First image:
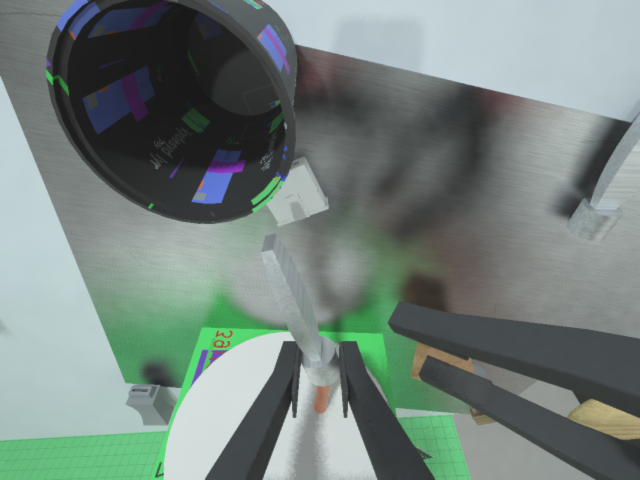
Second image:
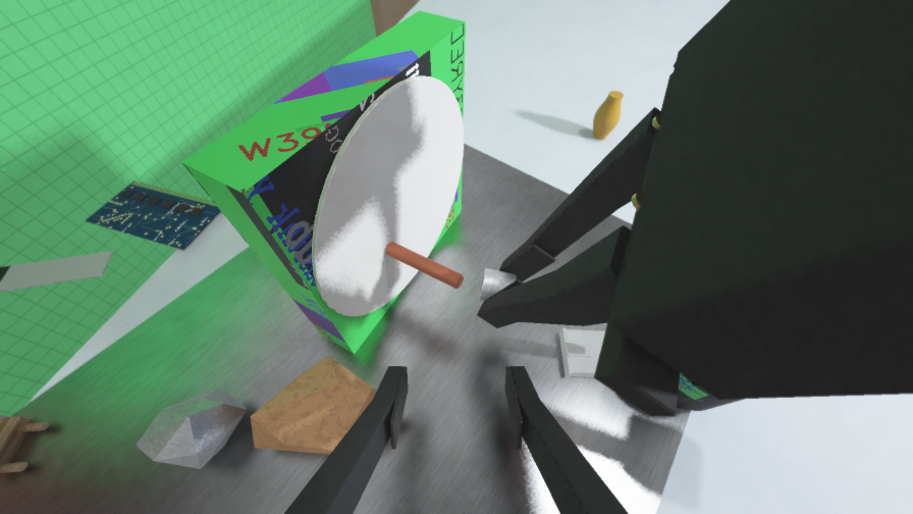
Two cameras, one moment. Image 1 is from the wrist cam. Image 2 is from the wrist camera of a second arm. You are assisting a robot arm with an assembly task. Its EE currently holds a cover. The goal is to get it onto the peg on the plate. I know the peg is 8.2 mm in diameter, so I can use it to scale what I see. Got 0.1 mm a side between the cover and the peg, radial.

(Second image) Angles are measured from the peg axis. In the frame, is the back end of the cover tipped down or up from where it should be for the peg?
up
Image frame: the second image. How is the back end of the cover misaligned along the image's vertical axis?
Tilted up
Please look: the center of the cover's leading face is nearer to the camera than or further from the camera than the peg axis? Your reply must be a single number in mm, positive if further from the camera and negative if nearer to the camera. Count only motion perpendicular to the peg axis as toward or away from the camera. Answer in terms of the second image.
-4.2
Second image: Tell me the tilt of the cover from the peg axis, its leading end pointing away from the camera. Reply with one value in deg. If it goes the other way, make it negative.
-13
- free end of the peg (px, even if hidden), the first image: (325, 370)
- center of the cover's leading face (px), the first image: (324, 369)
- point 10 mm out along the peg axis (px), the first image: (326, 361)
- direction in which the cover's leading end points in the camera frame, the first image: [0.25, 0.79, 0.56]
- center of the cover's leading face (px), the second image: (481, 284)
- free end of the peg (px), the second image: (460, 282)
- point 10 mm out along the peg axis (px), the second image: (478, 290)
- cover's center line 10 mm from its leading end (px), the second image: (501, 289)
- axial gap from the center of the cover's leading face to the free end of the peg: 11.3 mm
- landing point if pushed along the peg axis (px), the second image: (462, 275)
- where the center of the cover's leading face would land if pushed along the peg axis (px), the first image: (323, 380)
